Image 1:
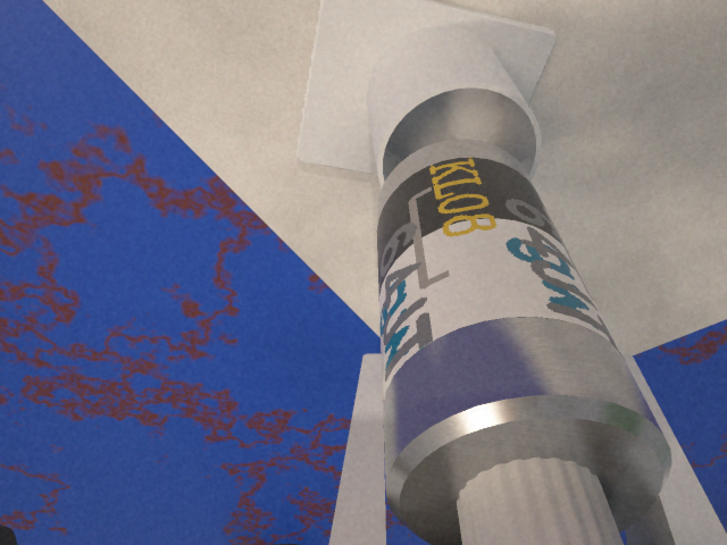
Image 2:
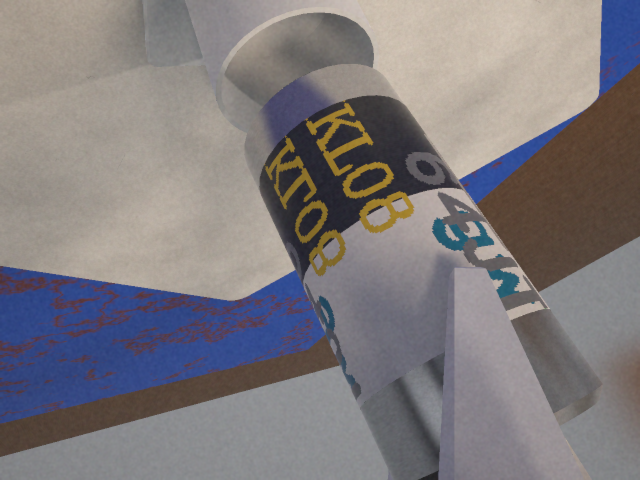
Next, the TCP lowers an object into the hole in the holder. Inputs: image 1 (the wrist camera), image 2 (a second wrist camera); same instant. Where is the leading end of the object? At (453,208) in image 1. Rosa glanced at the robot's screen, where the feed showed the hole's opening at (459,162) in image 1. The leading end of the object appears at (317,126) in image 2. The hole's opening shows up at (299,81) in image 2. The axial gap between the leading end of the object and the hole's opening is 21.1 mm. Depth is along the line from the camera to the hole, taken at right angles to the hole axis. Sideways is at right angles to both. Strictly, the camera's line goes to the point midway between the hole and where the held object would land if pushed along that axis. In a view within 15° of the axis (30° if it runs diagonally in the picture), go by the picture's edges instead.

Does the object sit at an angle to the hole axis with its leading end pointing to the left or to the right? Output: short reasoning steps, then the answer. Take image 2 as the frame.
Leading end at (317,126)
50 mm back along its center line: (410,287)
If it were straight, that would be at (389,299)
The difference has a component of 23.9 px to the right
At about 4.55 px/mm, that's 23.9 / 4.55 = 5.3 mm
Its tail end leans asin(5.3 / 50) = 6° that way, so its leading end points to the left
Answer: Left
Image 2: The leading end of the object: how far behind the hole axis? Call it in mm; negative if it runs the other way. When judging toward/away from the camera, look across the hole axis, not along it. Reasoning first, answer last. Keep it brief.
Image 2: leading end at (317,126), hole at (299,81)
Image 1: leading end at (453,208), hole at (459,162)
Let g be the gap along the axis, d the offset away from image 2's camera, and s the offset to the right in image 2
s ≈ -0.1 mm
In image 2 it looks 12.2 mm out along the axis: 0.76 g + 0.65 d = 12.2
In image 1 it looks -5.8 mm across the axis (right is positive): 0.99 d + 0.14 s = -5.8
Solving: g = 21.1 mm, d = -5.8 mm
Answer: -5.8
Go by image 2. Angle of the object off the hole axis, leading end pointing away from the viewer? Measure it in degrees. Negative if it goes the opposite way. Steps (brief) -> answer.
Leading end at (317,126)
50 mm back along its center line: (410,287)
If it were straight, that would be at (389,299)
The difference has a component of 2.0 px toward the viewer
At about 1.09 px/mm, that's 2.0 / 1.09 = 1.8 mm
Its tail end leans asin(1.8 / 50) = 2° that way, so its leading end points away from the viewer
Answer: 2
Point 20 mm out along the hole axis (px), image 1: (473,200)
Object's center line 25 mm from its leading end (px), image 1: (467,262)
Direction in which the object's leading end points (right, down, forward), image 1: [0.00, -0.60, 0.80]
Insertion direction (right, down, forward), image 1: [-0.06, -0.67, 0.74]
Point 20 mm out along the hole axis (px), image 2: (321,134)
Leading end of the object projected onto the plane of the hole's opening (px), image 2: (293,68)
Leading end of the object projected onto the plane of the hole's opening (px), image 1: (440,167)
